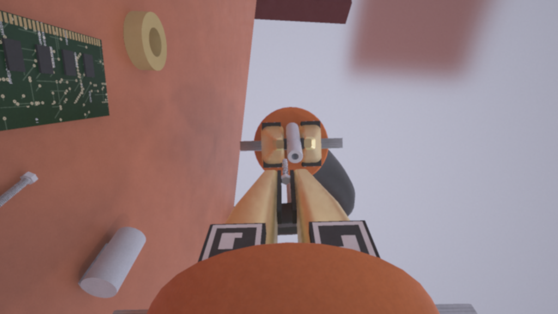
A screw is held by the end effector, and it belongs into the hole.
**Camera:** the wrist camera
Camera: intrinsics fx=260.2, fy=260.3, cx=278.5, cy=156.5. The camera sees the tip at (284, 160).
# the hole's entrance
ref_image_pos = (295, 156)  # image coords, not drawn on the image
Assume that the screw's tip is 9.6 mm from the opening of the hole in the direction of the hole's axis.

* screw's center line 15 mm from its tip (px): (285, 173)
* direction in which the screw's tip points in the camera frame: [0.00, -0.45, 0.89]
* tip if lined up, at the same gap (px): (295, 164)
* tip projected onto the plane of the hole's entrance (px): (284, 153)

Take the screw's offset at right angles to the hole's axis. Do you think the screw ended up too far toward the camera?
Yes

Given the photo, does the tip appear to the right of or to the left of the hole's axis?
left

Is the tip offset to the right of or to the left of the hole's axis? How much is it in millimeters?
left, 6 mm

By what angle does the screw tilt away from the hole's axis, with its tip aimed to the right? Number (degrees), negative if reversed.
-1
